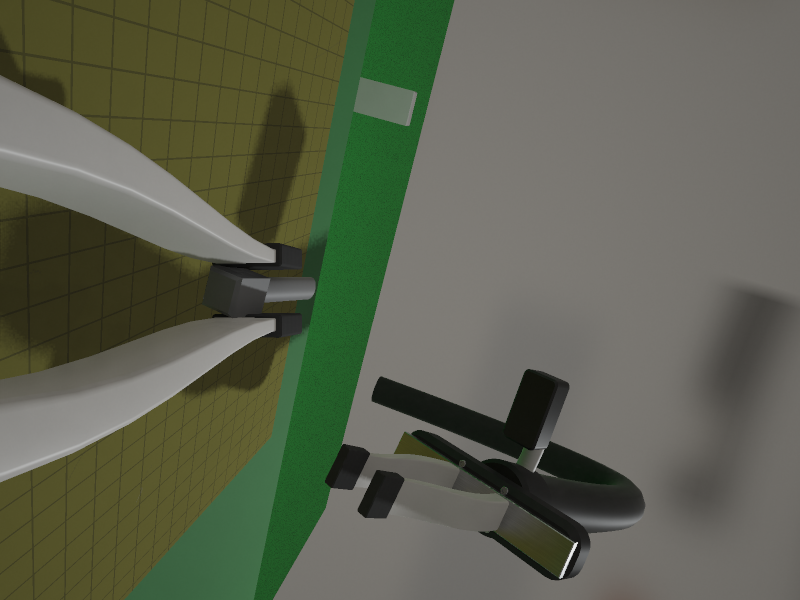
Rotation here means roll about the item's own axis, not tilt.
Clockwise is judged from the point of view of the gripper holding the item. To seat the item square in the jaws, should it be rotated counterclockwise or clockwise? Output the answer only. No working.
counterclockwise
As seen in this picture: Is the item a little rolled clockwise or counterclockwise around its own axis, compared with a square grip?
clockwise
